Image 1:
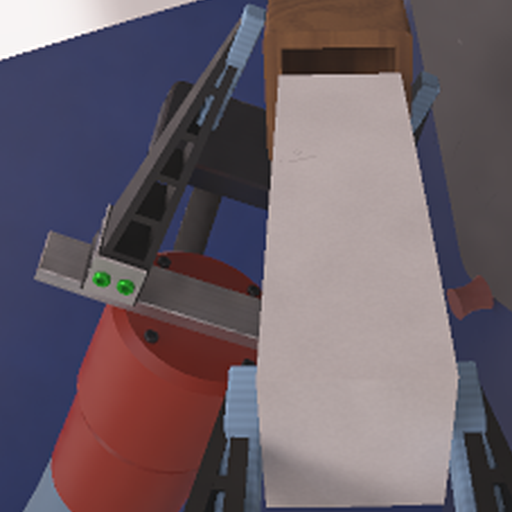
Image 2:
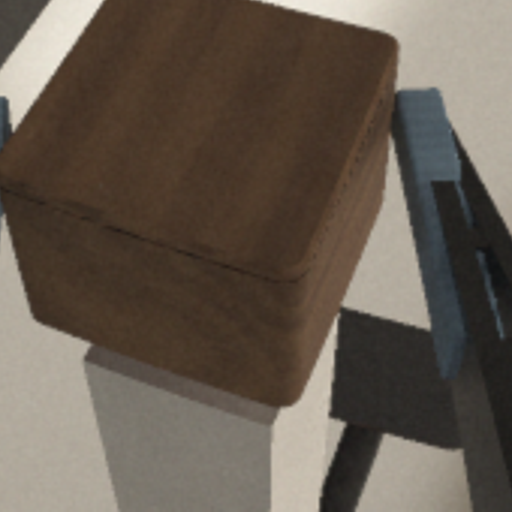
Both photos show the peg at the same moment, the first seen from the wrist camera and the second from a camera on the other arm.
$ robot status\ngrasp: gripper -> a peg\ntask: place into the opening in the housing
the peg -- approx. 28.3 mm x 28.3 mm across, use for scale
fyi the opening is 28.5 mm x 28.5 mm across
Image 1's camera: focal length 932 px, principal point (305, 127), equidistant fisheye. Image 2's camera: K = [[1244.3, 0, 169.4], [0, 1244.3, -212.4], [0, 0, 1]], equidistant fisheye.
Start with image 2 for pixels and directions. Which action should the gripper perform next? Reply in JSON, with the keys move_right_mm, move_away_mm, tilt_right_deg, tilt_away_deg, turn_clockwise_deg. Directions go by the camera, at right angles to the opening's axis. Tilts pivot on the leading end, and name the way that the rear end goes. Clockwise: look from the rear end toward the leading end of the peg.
{"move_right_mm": 0.0, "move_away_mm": 0.0, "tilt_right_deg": 0, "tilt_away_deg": 0, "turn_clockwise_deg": 0}
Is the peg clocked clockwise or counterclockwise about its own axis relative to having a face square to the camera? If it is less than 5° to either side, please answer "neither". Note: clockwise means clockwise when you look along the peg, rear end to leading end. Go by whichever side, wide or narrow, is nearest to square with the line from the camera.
Counterclockwise
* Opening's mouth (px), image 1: (338, 99)
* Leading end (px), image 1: (340, 128)
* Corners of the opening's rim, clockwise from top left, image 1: (280, 48), (395, 46), (393, 147), (284, 149)
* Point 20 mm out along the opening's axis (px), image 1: (340, 136)
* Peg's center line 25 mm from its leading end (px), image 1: (343, 182)
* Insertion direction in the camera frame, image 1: [0.01, -0.47, 0.88]
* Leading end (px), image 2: (215, 314)
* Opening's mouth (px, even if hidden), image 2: (212, 254)
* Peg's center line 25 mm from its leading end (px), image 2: (220, 393)
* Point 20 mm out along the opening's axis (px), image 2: (216, 329)
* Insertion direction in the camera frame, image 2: [-0.06, -0.82, -0.57]
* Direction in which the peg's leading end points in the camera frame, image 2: [-0.06, -0.82, -0.57]
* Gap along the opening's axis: 15.7 mm
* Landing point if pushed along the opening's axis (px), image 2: (212, 254)
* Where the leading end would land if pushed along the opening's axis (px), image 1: (338, 99)
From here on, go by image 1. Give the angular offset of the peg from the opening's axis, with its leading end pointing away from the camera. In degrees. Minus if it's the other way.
0
